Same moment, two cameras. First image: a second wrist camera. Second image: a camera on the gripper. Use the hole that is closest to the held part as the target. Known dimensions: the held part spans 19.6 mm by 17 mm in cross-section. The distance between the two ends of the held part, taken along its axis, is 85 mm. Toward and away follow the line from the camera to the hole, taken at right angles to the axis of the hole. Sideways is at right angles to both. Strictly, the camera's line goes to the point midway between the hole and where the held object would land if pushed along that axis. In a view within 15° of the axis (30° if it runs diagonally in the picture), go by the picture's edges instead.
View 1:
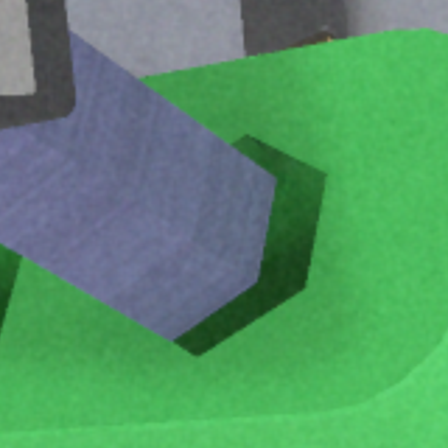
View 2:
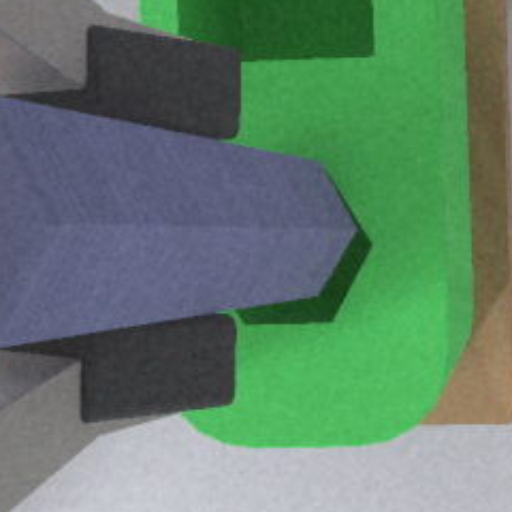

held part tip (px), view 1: (192, 238)
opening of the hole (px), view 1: (222, 241)
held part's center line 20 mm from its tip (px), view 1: (43, 142)
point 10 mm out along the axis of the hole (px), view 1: (161, 186)
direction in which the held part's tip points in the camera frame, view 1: [0.59, 0.47, 0.66]
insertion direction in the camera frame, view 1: [0.51, 0.55, 0.66]
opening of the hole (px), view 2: (284, 247)
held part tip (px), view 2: (281, 227)
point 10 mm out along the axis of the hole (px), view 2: (267, 254)
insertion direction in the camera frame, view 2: [0.08, -0.07, 0.99]
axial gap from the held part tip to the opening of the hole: 1.2 mm
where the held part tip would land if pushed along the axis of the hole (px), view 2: (283, 227)
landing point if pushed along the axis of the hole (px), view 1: (199, 245)
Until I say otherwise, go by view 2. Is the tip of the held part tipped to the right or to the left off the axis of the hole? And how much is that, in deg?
right, 5°
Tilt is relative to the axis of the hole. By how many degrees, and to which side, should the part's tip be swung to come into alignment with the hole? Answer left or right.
5 degrees, left
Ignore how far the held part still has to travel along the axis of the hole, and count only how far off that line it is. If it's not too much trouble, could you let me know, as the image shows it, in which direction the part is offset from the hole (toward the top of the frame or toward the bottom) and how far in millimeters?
Toward the top of the frame, 2.6 mm
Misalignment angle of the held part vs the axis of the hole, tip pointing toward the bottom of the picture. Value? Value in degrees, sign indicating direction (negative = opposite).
4
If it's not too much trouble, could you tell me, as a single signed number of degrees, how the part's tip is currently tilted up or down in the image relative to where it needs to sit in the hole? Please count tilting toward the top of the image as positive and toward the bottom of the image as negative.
-4°
